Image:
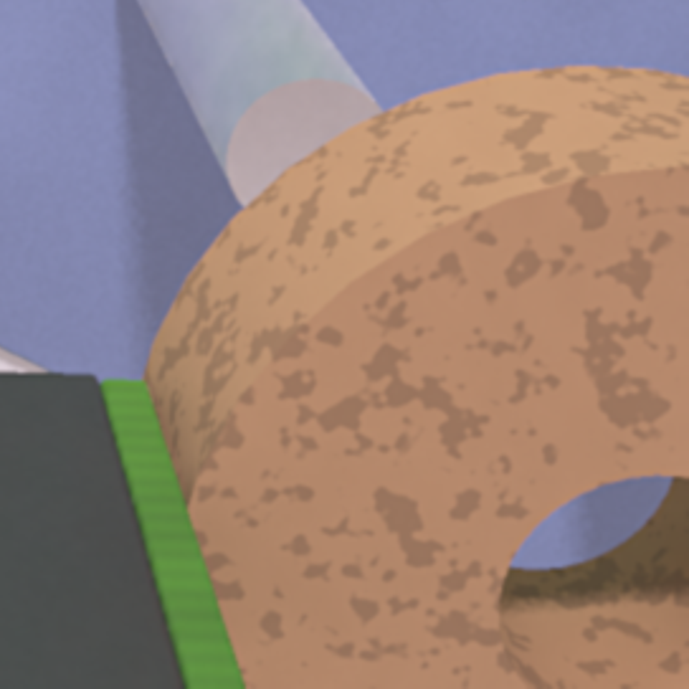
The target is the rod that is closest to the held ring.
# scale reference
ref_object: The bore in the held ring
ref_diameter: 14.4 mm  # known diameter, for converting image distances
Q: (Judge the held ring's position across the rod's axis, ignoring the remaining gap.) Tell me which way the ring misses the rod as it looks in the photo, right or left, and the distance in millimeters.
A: Right, 2 millimeters

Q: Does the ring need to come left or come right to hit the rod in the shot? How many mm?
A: Left, 2 mm

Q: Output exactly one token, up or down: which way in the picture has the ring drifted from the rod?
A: up

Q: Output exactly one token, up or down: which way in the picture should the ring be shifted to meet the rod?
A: down
